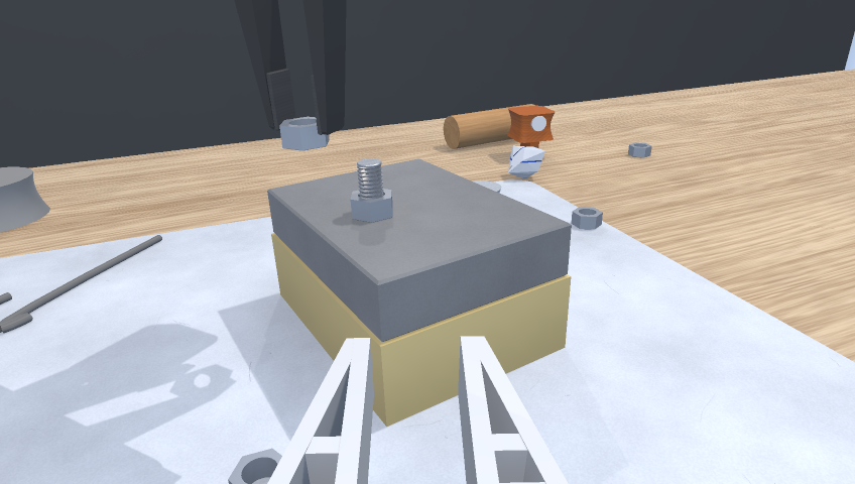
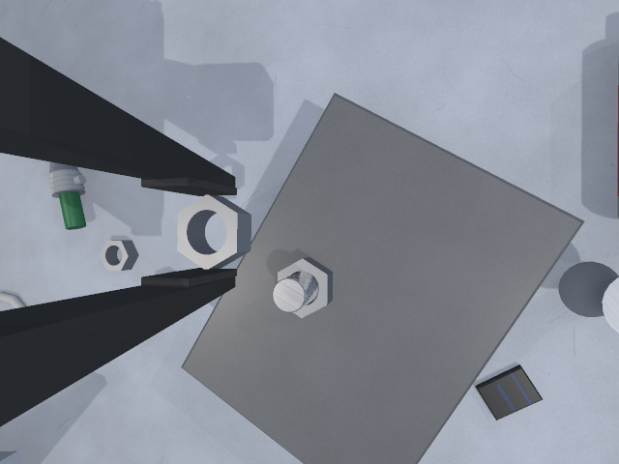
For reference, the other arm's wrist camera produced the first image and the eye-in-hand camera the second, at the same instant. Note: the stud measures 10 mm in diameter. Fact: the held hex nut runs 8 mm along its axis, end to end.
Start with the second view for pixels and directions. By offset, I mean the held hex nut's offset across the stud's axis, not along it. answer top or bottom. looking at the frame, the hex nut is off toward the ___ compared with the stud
top
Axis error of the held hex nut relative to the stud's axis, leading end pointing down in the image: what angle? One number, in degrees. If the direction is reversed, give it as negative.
0
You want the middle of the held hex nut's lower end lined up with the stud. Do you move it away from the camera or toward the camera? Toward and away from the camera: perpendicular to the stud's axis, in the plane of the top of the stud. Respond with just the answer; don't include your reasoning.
Toward
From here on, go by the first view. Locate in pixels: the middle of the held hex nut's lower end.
(306, 144)
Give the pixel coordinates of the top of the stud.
(369, 161)
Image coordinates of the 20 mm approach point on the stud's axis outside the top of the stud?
(365, 110)
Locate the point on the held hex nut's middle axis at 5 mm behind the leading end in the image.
(305, 131)
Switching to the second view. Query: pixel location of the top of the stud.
(288, 295)
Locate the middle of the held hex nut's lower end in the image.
(223, 232)
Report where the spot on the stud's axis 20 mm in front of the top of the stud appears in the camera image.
(260, 309)
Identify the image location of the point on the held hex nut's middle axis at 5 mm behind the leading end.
(213, 232)
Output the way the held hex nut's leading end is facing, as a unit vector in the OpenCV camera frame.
[0.26, 0.00, 0.97]
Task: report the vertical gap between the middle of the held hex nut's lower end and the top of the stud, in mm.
9
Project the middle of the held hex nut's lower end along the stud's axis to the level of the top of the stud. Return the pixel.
(238, 232)
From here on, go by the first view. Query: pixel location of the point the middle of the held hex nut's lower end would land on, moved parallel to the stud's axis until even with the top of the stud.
(309, 167)
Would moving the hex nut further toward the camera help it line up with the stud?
No
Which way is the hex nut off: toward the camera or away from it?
Toward the camera, 2 mm.
